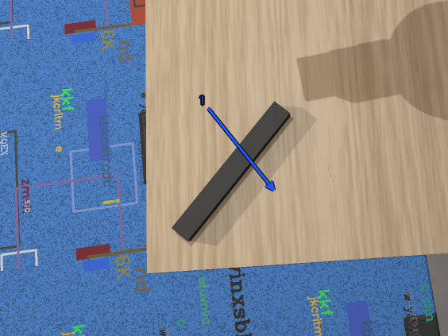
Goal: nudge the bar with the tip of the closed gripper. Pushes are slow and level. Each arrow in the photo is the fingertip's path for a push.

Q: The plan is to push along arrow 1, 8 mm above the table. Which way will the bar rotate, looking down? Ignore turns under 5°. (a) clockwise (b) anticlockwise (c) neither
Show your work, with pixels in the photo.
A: The push goes from (208, 109) to (273, 189).
In the photo, it goes mostly down.
The center of mass is at (233, 170).
The push's line passes right of the center of mass.
Pushing down, right of the center of mass, turns it clockwise.
Answer: a
